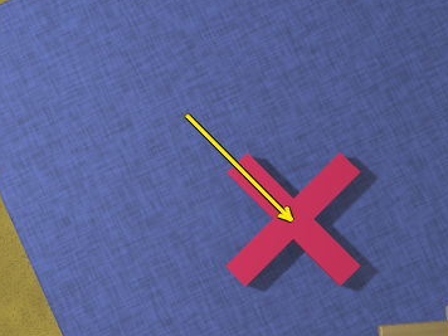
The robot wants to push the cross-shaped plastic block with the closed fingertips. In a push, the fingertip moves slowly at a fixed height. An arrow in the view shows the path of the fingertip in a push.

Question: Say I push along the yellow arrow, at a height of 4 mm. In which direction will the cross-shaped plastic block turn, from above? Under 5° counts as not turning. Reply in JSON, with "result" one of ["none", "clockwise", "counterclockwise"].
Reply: {"result": "none"}
